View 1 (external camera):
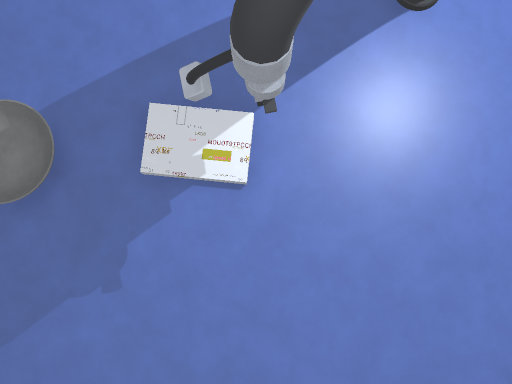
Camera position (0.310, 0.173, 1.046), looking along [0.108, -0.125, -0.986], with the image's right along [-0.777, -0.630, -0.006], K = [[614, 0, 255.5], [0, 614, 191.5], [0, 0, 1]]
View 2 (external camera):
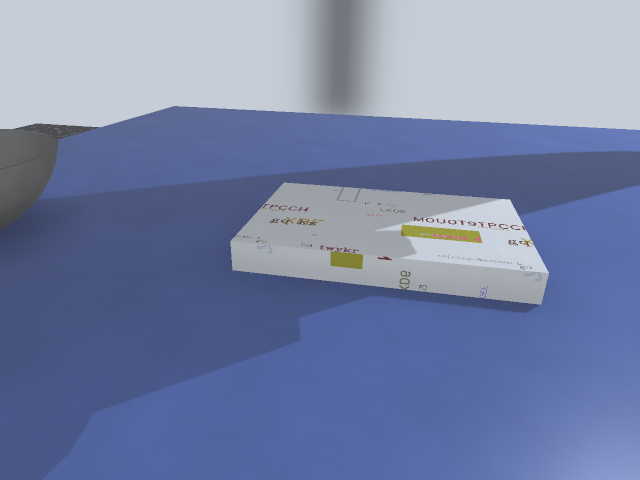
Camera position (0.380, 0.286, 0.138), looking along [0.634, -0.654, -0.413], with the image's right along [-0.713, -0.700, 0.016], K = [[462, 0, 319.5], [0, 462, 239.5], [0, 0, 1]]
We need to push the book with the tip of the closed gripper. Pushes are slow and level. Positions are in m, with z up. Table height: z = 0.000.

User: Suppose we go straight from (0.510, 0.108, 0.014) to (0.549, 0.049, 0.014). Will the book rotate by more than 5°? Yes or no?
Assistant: No
